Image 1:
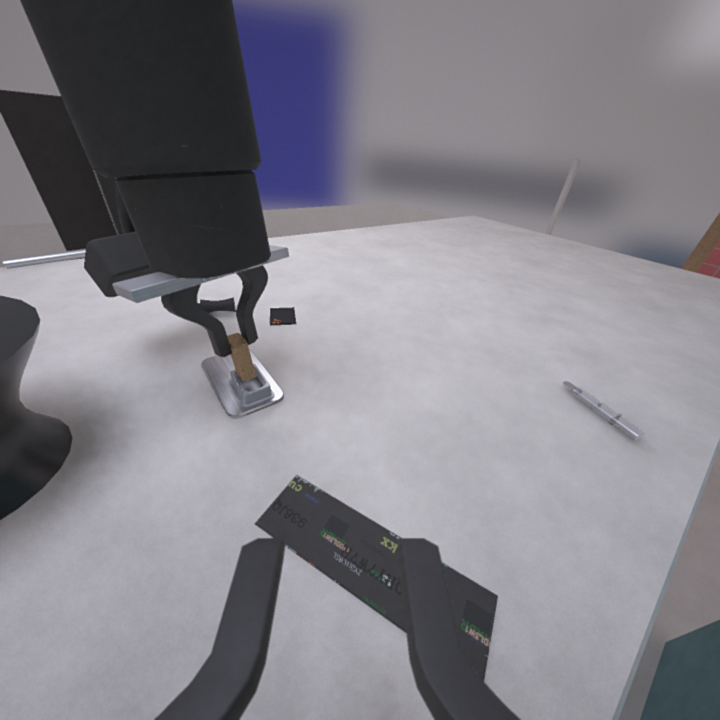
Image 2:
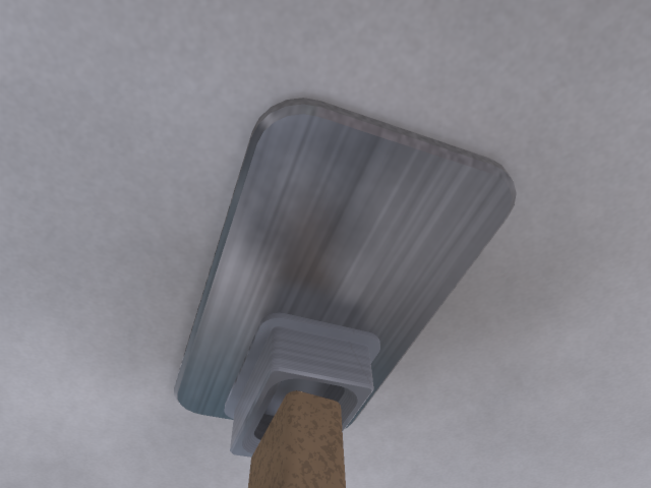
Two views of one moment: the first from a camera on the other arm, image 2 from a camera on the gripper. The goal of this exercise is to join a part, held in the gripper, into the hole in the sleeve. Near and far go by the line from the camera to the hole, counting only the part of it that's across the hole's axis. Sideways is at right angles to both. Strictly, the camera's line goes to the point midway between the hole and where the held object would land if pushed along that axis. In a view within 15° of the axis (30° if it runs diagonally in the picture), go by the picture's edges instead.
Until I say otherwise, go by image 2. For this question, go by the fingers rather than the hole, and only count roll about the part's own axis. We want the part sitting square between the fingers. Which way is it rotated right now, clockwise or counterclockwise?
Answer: Right now it's rotated clockwise, by 20°.
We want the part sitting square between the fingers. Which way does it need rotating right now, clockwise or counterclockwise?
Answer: It needs rotating counterclockwise, by 20°.
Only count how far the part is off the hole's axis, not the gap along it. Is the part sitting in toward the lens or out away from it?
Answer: in
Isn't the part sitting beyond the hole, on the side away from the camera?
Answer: No
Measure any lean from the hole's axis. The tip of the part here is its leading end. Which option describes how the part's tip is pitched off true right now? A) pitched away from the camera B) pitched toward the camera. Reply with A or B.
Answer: A
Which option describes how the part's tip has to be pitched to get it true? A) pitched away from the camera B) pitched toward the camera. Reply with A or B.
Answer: B
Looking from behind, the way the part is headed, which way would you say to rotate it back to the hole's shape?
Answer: Counterclockwise.
